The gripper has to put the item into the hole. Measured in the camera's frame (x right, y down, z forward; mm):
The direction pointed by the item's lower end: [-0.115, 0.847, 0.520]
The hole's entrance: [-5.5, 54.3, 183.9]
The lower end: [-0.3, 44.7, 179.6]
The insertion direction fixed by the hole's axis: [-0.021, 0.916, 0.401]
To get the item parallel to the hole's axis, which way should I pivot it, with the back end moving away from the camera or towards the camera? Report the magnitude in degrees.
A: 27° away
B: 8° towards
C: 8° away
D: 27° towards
C
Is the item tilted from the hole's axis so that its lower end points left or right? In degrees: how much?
left, 5°
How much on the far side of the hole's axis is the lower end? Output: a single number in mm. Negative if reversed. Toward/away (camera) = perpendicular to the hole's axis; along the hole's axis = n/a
-0.2
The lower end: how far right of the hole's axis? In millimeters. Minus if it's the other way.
+5.0
